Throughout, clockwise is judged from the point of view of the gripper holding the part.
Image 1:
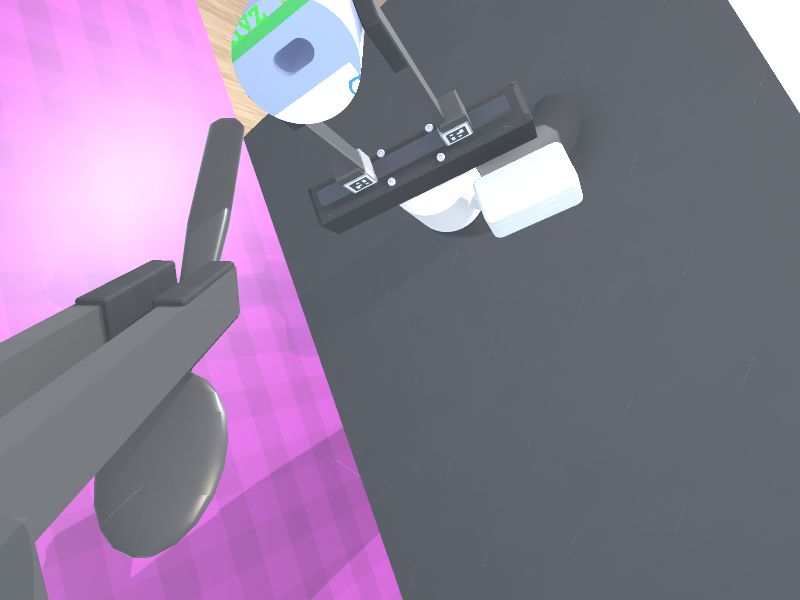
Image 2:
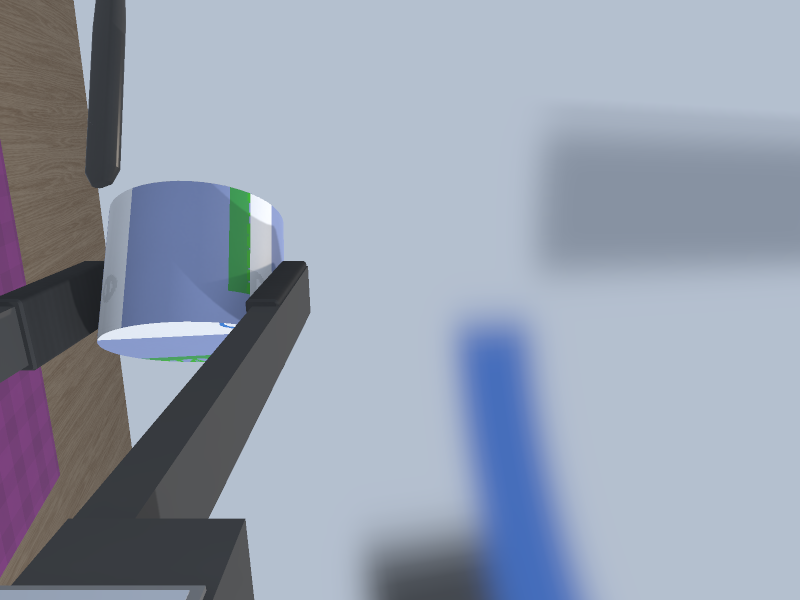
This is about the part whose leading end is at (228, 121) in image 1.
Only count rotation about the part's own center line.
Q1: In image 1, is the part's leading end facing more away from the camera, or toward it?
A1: away
